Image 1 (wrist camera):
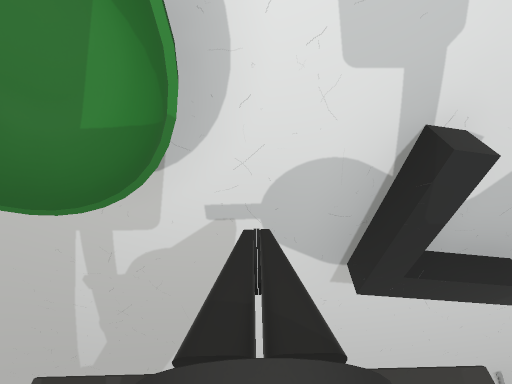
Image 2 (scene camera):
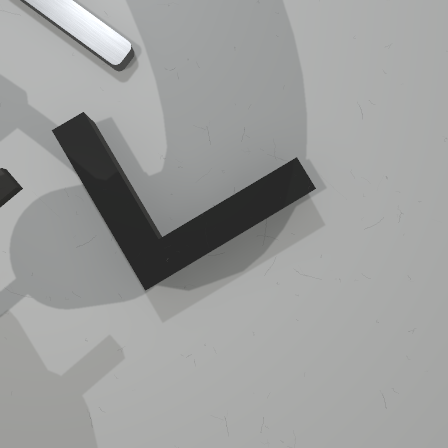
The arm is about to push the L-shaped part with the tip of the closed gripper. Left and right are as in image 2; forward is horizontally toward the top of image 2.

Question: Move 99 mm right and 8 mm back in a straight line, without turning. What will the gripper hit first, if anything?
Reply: Nothing
